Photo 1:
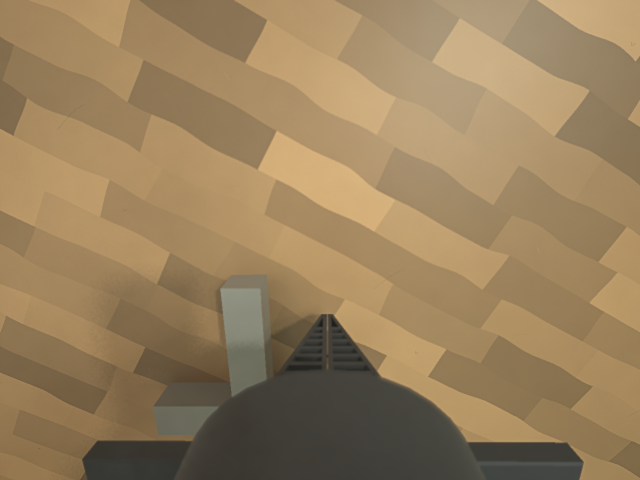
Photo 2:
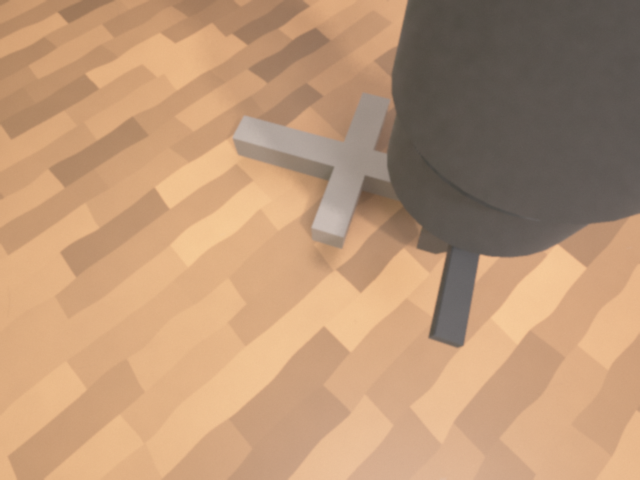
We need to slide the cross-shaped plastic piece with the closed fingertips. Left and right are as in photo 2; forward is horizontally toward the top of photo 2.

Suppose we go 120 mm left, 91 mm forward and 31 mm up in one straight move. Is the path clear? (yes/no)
yes
